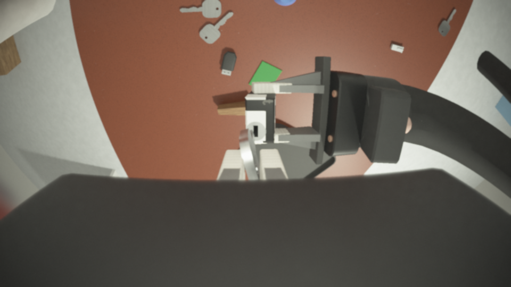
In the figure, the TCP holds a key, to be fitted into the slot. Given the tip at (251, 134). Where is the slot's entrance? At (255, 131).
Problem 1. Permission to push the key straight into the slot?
Not yet. Swing the key's rear end 5 degrees to the left and 7 degrees away from the viewer, pivoting on its tip. Twist it 14 degrees clockwise, as seen from its rear end. Move the key 1.7 mm to the right. Then slide it straight in.

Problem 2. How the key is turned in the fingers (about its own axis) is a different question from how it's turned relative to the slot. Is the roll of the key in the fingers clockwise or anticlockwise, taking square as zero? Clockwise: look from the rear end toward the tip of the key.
anticlockwise

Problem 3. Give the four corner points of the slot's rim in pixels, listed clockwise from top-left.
(253, 125), (258, 125), (258, 137), (253, 137)

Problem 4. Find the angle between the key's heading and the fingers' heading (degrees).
0

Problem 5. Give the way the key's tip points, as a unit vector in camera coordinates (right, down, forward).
[-0.02, -0.30, 0.95]

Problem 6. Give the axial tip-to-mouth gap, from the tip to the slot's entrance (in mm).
6.2

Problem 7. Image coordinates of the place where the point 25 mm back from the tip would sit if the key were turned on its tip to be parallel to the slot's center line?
(245, 150)

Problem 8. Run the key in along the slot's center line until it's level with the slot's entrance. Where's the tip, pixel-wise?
(253, 131)
